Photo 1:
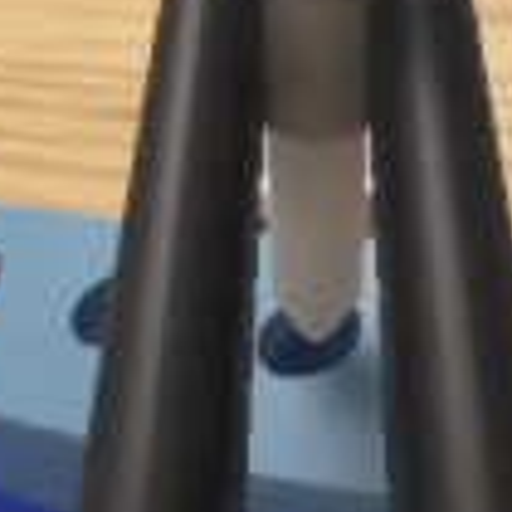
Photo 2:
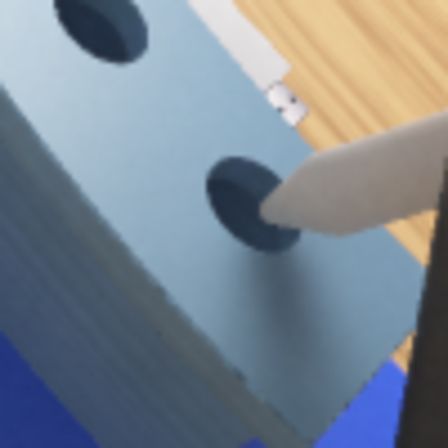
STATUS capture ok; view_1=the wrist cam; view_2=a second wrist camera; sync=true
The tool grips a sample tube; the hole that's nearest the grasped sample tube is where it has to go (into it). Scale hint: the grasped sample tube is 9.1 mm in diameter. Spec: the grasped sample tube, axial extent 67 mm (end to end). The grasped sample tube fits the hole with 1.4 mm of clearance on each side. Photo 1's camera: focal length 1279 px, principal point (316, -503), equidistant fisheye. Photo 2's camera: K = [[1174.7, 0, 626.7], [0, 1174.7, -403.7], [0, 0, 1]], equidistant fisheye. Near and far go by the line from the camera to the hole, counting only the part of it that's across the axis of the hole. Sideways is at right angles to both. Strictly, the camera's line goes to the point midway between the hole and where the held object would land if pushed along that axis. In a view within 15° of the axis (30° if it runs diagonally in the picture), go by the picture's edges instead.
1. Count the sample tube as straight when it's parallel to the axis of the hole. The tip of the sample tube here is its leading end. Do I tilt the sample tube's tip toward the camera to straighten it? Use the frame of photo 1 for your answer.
Yes.

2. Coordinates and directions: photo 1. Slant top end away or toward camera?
away

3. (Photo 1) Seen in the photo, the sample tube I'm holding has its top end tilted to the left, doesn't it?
No

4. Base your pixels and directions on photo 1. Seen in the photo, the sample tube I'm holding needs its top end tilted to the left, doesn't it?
Yes
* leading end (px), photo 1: (316, 334)
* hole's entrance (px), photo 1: (307, 334)
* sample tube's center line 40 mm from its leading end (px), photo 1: (316, 53)
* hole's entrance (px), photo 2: (255, 204)
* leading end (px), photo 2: (266, 212)
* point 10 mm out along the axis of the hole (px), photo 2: (307, 157)
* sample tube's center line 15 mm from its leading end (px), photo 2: (385, 177)
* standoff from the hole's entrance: 1 mm
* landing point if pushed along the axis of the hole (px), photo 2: (263, 215)
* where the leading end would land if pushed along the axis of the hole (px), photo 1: (318, 337)

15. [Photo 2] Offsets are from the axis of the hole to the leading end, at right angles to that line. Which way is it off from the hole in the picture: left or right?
Right

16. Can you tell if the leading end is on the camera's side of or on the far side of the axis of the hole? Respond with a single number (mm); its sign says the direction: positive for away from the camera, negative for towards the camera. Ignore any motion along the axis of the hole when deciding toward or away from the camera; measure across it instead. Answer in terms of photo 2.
0

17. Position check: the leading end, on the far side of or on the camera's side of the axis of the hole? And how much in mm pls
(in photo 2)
0 mm
